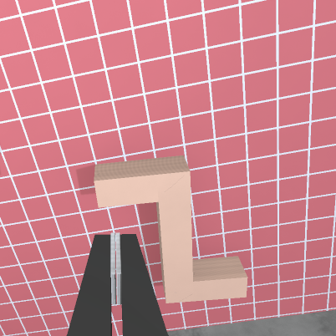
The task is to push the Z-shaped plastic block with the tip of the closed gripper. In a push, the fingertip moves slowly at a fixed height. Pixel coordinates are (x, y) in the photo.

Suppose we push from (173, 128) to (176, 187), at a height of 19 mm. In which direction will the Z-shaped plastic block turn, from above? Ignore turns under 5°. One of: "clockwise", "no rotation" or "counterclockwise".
no rotation
